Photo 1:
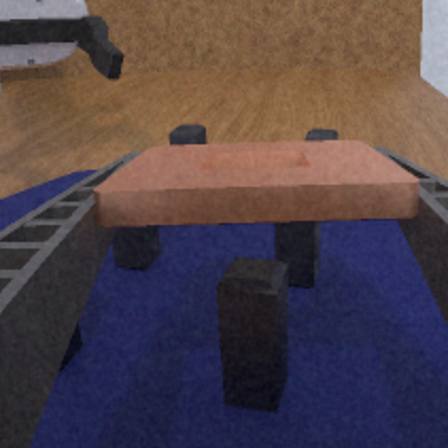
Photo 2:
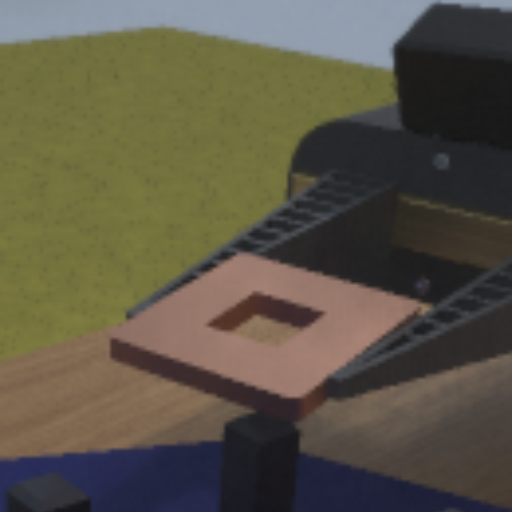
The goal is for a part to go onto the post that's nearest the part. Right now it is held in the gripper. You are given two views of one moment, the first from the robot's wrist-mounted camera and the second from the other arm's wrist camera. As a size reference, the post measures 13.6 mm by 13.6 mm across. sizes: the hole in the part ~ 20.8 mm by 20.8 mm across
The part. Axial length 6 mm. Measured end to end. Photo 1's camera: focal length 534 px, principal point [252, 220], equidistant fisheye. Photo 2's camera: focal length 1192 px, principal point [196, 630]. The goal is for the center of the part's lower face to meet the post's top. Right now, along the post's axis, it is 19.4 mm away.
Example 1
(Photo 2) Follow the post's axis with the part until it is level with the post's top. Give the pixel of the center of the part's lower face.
[260, 417]
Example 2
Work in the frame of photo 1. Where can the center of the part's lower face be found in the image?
[256, 188]
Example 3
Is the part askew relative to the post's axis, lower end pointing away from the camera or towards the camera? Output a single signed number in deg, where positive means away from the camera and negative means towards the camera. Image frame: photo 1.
-8
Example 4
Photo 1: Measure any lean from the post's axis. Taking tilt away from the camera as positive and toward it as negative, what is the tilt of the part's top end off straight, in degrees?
+8°
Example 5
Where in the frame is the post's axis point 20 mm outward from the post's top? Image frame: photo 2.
[268, 342]
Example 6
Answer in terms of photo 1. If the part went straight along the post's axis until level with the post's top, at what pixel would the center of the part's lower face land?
[258, 269]
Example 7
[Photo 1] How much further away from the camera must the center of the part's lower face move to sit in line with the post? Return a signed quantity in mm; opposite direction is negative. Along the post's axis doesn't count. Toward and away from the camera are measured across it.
+0.6
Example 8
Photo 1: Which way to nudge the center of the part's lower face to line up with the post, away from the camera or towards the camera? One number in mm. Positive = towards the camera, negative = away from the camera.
-0.6
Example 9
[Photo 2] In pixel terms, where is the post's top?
[262, 419]
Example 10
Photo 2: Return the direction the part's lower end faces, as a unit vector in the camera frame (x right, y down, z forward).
[0.04, 0.75, 0.66]
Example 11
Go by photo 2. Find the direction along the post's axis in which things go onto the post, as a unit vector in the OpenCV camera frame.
[-0.04, 0.82, 0.57]
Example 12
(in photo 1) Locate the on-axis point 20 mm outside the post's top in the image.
[250, 184]
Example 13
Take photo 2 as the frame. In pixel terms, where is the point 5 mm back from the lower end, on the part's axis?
[266, 323]
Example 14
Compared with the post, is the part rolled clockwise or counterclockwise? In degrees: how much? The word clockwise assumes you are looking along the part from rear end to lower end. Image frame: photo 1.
14° counterclockwise
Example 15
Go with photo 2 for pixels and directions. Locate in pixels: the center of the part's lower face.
[266, 342]
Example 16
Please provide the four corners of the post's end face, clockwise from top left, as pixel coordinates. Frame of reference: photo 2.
[235, 417], [264, 408], [290, 422], [261, 431]
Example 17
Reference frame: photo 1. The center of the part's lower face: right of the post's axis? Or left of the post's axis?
right
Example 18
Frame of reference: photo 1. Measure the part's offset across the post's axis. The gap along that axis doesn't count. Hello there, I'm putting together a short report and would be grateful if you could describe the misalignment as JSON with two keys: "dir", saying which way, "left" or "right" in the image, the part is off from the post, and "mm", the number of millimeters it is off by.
{"dir": "right", "mm": 1.2}
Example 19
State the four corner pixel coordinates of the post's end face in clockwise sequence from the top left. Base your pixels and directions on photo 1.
[238, 256], [278, 260], [269, 281], [226, 276]
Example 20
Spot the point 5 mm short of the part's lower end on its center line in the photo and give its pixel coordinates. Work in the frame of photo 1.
[255, 164]
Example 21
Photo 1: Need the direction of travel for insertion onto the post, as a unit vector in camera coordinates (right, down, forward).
[0.03, 0.91, 0.40]
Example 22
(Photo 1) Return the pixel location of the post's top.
[253, 268]
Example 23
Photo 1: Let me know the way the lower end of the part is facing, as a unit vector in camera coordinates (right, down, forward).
[0.03, 0.96, 0.27]
